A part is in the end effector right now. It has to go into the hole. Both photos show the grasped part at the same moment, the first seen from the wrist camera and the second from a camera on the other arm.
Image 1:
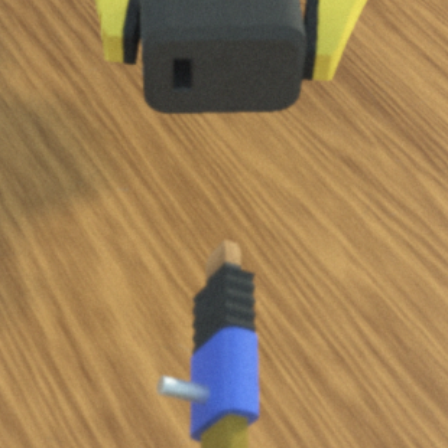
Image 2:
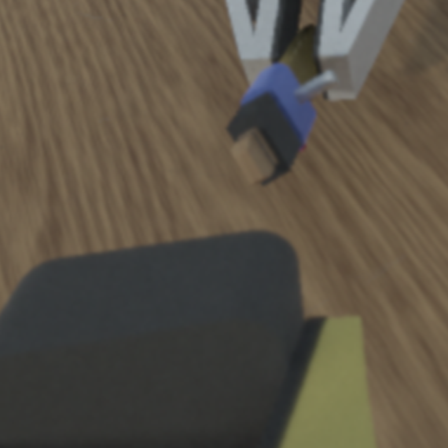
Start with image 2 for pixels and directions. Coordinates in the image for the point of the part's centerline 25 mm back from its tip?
(282, 106)
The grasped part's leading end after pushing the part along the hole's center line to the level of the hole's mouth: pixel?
(200, 327)
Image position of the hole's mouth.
(239, 299)
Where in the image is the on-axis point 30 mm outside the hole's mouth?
(274, 163)
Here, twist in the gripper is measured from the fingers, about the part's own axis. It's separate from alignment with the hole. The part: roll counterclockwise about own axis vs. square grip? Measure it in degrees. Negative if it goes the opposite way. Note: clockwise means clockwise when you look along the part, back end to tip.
-28
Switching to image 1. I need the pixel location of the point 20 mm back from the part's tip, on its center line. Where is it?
(223, 366)
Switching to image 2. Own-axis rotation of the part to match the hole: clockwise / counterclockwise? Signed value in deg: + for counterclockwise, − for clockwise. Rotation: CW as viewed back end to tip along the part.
26
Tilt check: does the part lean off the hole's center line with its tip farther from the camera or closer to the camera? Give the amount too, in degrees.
4° closer
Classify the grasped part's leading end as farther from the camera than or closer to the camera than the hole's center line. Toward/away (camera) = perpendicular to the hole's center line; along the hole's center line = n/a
farther
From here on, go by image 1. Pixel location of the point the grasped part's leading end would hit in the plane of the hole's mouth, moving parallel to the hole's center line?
(207, 85)
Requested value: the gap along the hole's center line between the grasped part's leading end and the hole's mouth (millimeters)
35.0
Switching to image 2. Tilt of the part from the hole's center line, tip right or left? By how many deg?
5° left
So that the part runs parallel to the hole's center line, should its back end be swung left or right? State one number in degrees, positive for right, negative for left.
-5
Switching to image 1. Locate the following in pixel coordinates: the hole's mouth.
(182, 74)
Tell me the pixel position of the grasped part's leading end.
(222, 249)
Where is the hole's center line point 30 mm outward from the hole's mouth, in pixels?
(193, 213)
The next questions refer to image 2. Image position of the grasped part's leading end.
(248, 167)
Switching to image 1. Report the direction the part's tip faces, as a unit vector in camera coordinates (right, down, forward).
[-0.01, -0.89, 0.45]
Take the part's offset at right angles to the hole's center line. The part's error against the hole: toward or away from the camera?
Away
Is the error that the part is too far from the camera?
Yes
